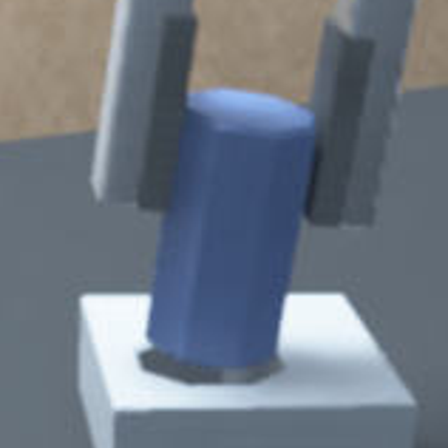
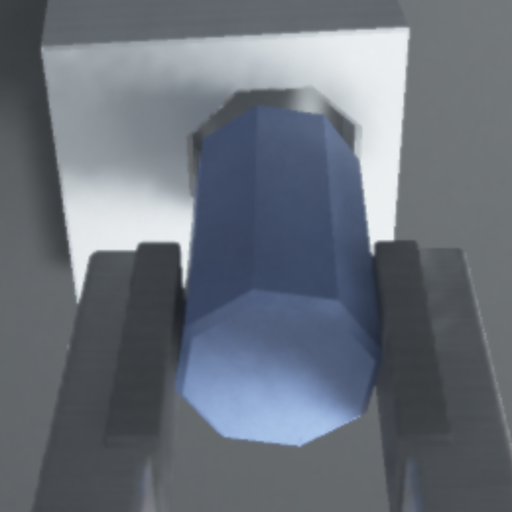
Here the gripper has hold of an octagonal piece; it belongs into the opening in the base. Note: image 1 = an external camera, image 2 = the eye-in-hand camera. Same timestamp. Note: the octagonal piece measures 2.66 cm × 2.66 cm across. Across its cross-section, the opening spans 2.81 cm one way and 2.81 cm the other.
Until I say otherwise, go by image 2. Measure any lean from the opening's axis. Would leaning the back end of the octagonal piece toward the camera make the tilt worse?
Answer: Yes
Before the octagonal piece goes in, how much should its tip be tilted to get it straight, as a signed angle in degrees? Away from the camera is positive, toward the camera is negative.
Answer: -4°
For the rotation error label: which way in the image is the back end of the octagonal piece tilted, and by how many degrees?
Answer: Left, 5°
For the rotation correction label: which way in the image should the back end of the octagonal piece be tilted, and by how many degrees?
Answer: Right, 5°
